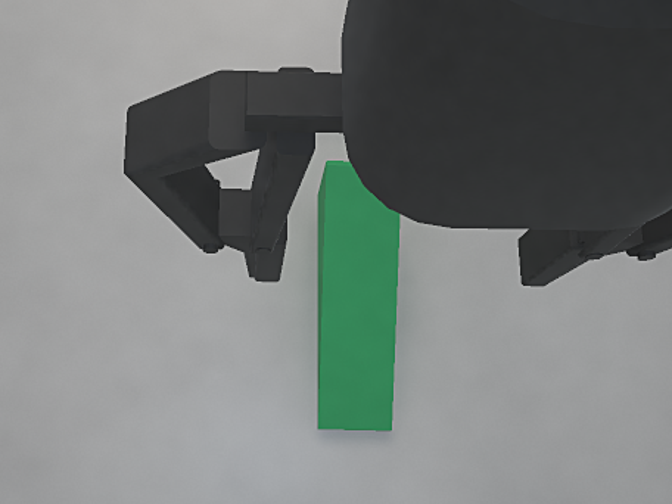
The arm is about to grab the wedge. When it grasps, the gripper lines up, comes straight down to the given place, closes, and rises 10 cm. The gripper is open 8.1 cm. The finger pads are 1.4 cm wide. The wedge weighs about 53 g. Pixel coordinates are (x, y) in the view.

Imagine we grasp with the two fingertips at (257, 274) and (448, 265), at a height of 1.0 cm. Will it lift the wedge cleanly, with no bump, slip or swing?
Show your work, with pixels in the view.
Way in: clear.
The fingers overlap it by 1.5 cm from their tips.
Width at the pads: 3.0 cm
Once gripped, the pads press on it head-on.
Weight: about 53 g
Center of mass: (356, 268), 0.0 cm horizontally from the middle of where it's gripped
The pads can hold that.
Answer: Yes.
